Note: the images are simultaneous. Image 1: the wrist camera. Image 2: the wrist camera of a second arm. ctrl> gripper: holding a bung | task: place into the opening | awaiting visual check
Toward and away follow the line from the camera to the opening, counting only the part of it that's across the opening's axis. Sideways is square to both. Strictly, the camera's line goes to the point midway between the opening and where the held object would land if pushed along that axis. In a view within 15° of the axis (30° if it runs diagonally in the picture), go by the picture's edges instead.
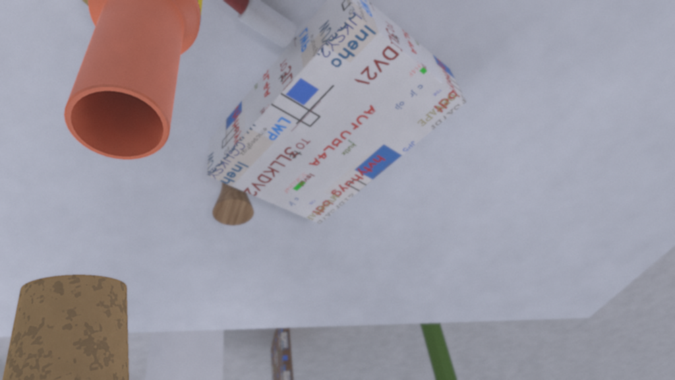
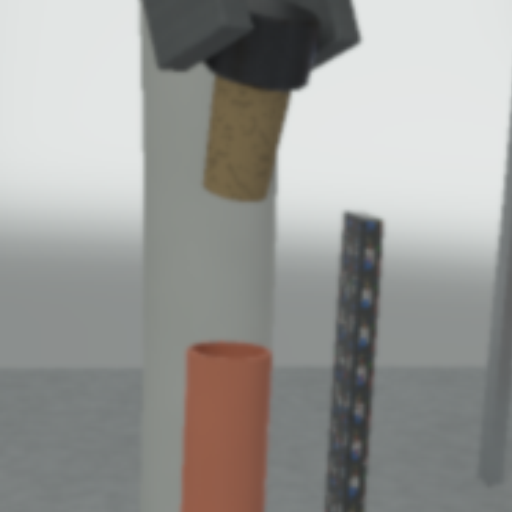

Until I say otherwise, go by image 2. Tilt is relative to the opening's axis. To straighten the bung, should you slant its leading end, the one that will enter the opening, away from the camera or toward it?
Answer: toward
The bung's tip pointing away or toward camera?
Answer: away
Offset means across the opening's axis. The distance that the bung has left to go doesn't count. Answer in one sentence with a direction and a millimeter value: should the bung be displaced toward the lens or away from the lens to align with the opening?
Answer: It should be displaced 1.9 mm away from the lens.
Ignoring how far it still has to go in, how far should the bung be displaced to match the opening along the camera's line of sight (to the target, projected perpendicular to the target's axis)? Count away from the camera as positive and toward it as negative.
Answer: +1.9 mm
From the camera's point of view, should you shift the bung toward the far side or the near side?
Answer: The far side
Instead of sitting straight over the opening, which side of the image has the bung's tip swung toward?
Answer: Left
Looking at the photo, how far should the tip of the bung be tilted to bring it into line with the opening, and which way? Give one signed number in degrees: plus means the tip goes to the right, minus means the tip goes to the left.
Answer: 7°
